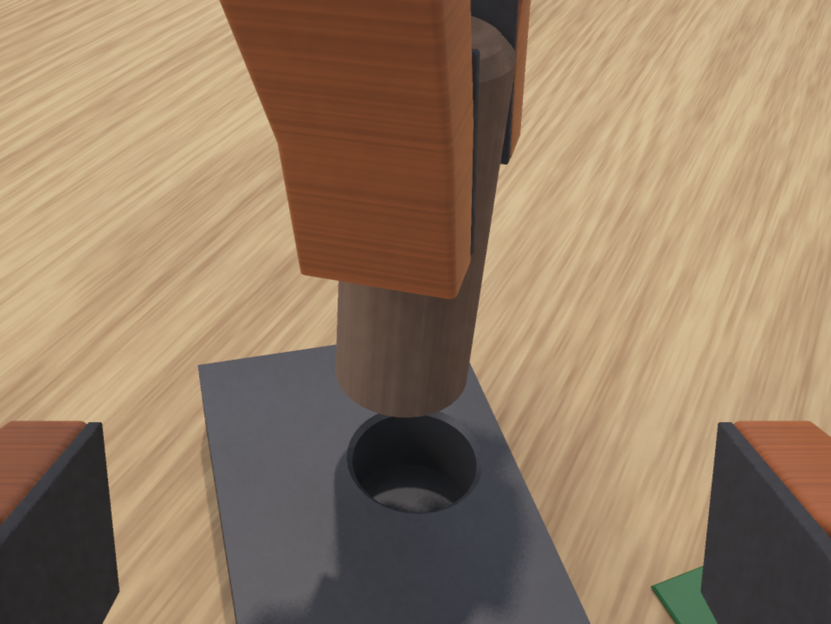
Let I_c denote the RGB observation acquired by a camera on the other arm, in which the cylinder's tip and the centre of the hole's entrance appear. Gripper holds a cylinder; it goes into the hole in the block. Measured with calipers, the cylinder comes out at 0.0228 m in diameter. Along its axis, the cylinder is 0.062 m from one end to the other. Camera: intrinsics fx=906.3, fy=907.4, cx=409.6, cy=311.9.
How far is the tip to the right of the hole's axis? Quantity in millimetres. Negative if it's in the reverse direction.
-3.8
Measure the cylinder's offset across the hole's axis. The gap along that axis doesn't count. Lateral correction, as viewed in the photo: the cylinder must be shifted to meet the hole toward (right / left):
Right
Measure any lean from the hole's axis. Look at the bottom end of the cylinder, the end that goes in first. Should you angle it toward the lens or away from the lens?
away
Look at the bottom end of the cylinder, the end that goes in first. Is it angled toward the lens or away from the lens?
toward
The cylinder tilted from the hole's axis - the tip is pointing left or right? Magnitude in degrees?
0°
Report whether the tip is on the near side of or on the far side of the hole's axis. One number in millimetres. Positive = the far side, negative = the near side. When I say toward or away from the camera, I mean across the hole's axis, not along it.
2.2
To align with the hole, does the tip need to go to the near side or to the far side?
near side
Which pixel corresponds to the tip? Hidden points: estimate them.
[400, 378]
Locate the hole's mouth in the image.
[415, 457]
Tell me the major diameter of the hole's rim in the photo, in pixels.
125 px
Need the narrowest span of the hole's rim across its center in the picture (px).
97 px
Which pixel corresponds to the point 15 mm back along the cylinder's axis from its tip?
[407, 311]
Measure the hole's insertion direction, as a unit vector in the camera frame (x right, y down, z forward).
[-0.06, 0.75, 0.66]
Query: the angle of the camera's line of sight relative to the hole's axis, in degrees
39°
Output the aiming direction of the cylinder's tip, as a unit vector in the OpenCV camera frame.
[-0.07, 0.78, 0.62]
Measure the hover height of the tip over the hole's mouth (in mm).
18.1 mm
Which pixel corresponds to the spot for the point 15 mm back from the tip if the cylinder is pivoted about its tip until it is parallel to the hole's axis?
[405, 314]
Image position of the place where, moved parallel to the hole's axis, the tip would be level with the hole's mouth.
[395, 446]
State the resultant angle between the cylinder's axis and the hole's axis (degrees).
3°
